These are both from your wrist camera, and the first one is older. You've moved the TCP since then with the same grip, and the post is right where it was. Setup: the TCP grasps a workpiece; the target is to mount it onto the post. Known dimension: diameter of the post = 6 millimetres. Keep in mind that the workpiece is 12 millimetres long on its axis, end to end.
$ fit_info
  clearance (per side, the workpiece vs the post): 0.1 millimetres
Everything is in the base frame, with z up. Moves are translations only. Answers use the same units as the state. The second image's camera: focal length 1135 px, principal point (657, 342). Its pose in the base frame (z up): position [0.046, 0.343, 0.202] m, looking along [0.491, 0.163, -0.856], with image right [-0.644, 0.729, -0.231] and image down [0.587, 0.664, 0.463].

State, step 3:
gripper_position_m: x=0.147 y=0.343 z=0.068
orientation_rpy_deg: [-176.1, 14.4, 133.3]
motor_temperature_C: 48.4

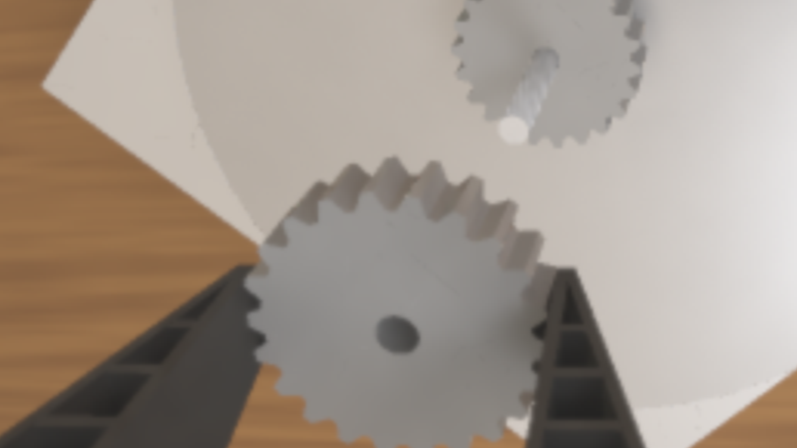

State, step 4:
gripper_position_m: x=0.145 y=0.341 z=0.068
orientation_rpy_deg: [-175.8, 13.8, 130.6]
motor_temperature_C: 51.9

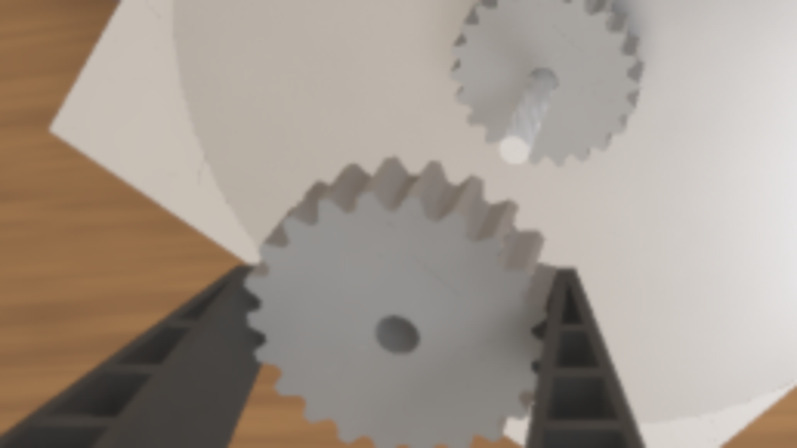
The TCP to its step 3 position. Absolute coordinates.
x=0.147 y=0.343 z=0.068
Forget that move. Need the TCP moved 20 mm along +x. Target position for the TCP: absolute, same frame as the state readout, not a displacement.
x=0.165 y=0.341 z=0.068
